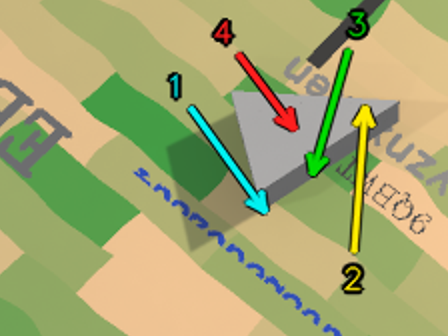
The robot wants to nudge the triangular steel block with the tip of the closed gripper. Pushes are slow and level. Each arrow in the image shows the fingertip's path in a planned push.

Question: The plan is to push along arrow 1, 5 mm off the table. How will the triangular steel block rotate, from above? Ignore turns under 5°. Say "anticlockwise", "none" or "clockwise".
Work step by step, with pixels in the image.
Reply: The push goes from [191, 108] to [264, 210].
In the image, it goes mostly down.
The center of mass is at [297, 137]. Projected to the push's height, it's at [298, 142].
The push's line passes left of the center of mass.
Pushing down, left of the center of mass, turns it counterclockwise.
Answer: anticlockwise
